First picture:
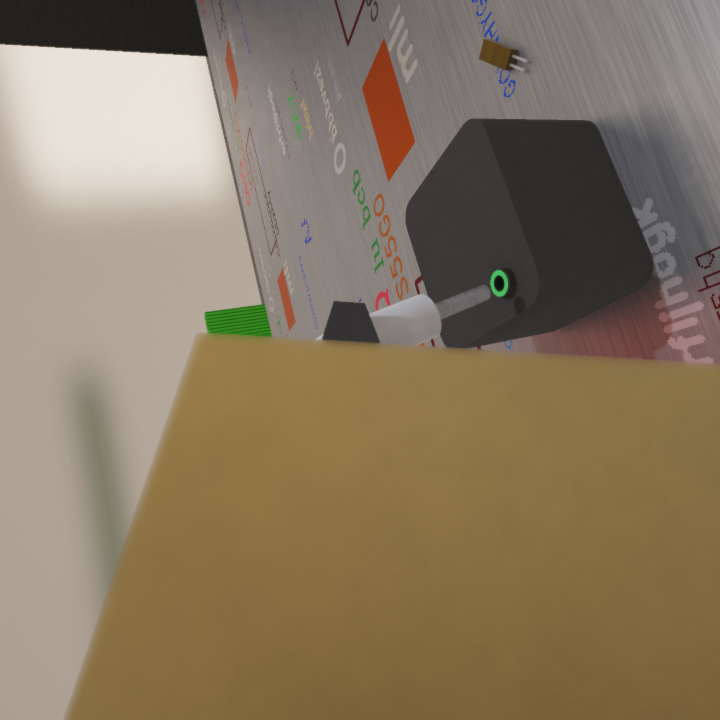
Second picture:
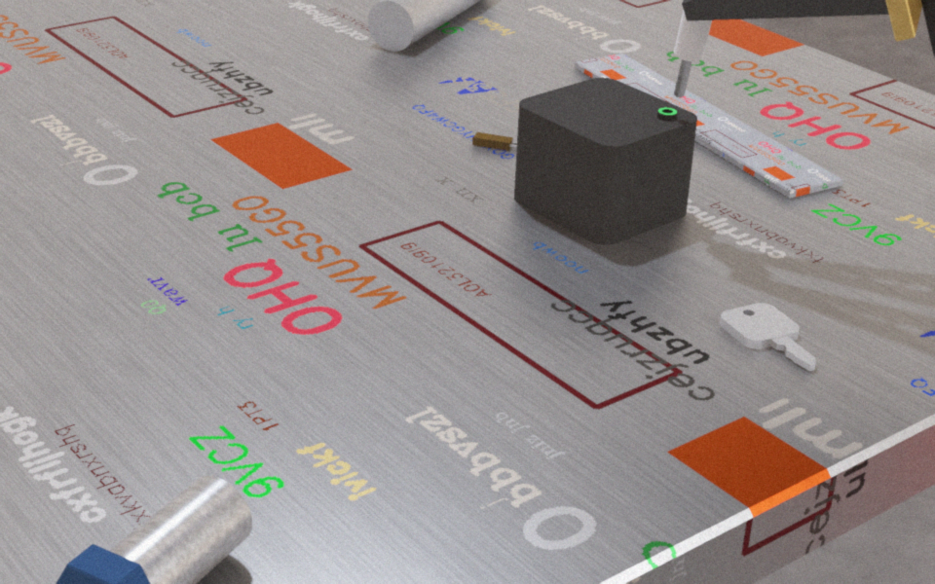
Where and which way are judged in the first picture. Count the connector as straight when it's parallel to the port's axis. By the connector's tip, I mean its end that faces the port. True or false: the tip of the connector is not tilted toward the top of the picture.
False
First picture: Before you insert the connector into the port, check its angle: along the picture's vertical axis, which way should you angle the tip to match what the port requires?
Down
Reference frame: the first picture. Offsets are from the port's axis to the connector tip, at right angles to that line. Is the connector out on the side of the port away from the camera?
No
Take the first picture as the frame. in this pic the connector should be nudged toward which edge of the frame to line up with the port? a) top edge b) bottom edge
a
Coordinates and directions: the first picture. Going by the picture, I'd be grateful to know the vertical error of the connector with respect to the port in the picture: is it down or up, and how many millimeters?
Down, 1.6 mm
